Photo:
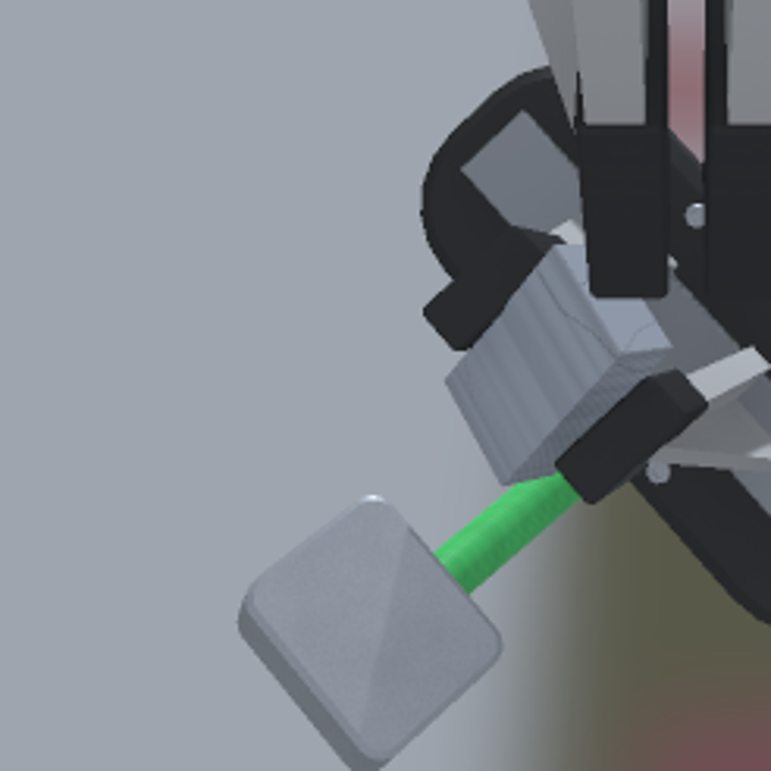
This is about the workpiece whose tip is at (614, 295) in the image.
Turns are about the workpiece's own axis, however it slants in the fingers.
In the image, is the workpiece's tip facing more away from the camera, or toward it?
toward
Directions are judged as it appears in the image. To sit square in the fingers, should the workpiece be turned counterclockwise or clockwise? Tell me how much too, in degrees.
counterclockwise, 18°
